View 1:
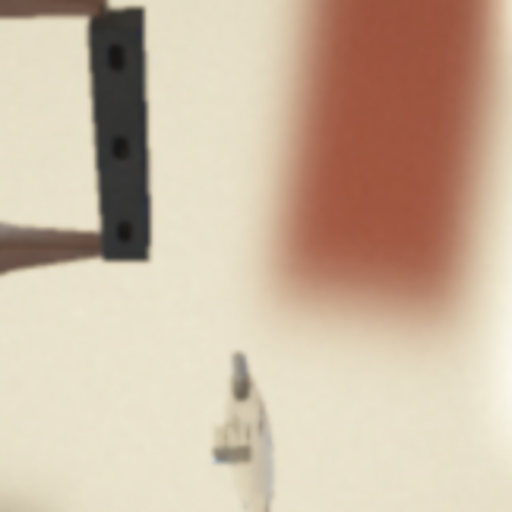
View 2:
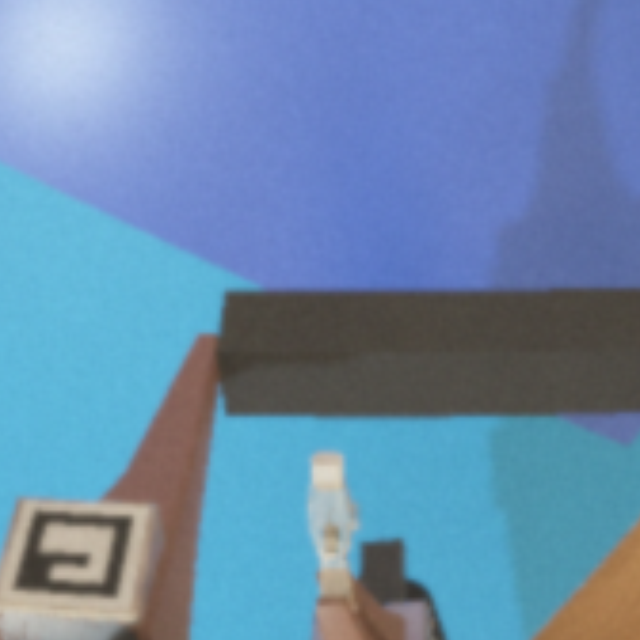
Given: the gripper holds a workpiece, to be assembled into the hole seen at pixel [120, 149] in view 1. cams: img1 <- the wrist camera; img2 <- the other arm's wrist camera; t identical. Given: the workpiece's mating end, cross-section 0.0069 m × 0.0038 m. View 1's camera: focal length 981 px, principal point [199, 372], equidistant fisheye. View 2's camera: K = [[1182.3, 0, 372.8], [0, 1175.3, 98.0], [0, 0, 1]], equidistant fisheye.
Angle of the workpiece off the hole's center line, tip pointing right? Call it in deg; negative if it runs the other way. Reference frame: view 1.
-4
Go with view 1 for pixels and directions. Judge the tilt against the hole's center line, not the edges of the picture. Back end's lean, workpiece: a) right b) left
a
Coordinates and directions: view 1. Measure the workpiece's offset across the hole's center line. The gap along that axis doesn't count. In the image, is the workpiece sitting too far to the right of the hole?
Yes
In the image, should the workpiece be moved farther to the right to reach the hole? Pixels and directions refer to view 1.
No
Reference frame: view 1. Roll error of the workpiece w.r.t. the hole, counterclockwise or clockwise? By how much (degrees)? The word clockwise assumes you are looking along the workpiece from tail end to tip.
Unclear from this view: probably between 9° clockwise and 19° counterclockwise. I'd look again from closer, or from another side.
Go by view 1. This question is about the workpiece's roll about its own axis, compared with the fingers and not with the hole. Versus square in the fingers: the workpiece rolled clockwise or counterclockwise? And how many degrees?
Unclear from this view: somewhere between 6° clockwise and 23° counterclockwise. A closer look or another angle would help.
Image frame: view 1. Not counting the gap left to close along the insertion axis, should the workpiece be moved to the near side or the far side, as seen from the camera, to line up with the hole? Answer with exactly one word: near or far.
near
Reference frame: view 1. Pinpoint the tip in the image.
[237, 362]
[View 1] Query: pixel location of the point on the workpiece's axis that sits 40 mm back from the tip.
[255, 491]
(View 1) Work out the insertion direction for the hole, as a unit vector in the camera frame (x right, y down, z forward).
[0.01, -0.65, 0.76]
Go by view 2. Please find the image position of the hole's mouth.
[454, 386]
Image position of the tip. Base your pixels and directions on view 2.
[327, 459]
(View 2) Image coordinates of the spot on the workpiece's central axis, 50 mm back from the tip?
[333, 566]
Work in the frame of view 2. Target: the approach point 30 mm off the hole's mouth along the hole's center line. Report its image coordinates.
[447, 493]
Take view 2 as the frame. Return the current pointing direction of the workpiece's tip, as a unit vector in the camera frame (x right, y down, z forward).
[0.00, -0.78, -0.63]
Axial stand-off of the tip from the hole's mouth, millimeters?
59.3 mm
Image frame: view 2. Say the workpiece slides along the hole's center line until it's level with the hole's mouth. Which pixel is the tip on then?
[317, 261]
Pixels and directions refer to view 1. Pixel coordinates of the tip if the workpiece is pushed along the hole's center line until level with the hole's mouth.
[234, 224]
